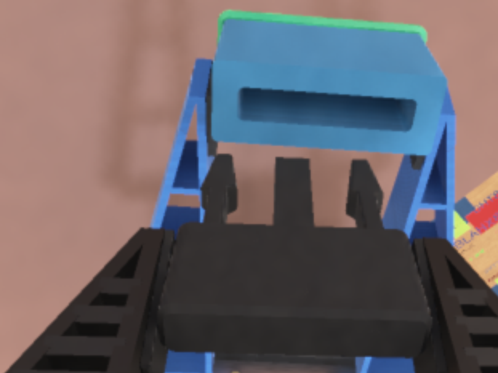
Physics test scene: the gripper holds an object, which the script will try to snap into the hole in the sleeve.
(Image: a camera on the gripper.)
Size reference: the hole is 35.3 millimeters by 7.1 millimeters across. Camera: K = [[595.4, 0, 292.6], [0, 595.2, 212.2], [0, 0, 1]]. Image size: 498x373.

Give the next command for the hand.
Move the object 8 mm to the right and 12 mm nearer to the camera. Then slide it straight in.
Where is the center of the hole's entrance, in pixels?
[326, 110]
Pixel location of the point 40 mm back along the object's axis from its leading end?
[294, 302]
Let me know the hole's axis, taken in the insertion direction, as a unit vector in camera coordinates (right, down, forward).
[-0.01, -0.56, 0.83]
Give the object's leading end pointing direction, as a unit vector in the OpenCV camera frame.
[-0.01, -0.56, 0.83]
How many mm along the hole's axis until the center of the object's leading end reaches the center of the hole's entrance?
2 mm
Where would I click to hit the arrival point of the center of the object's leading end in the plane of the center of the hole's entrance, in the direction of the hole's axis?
[291, 165]
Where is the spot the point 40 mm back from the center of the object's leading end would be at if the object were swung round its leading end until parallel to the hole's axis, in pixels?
[294, 302]
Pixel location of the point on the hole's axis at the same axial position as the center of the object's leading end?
[327, 114]
